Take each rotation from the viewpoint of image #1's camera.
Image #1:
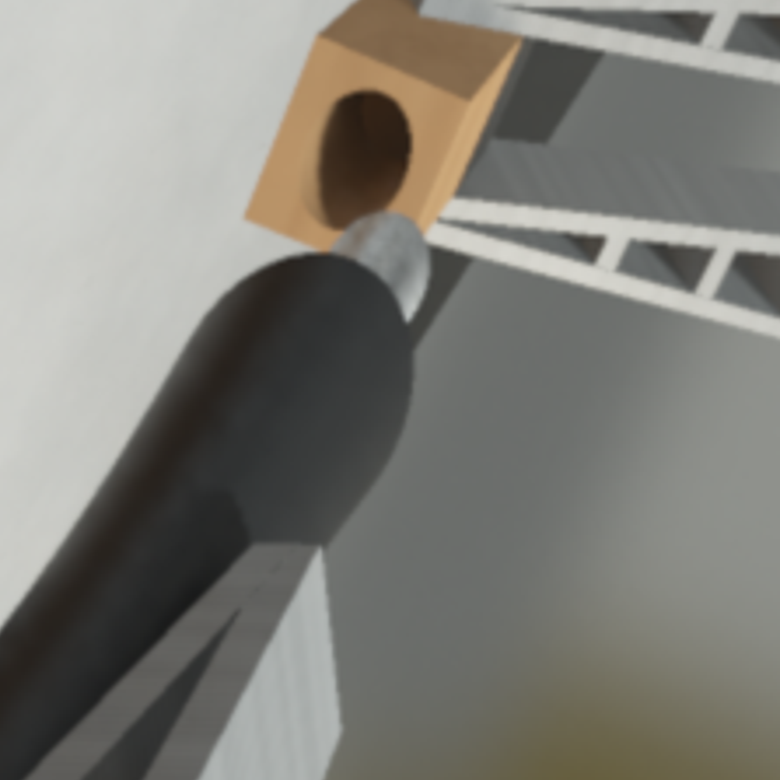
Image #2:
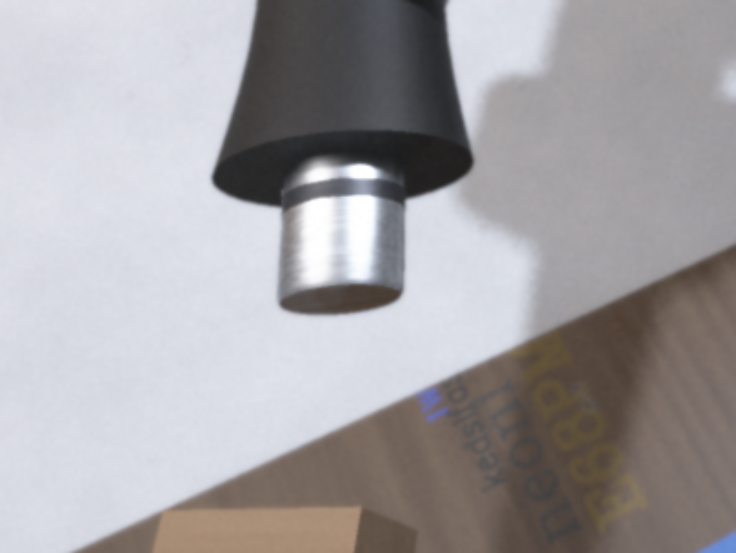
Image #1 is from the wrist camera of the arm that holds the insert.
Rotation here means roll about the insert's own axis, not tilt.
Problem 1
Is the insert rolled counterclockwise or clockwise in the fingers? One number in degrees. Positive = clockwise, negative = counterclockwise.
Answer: 29
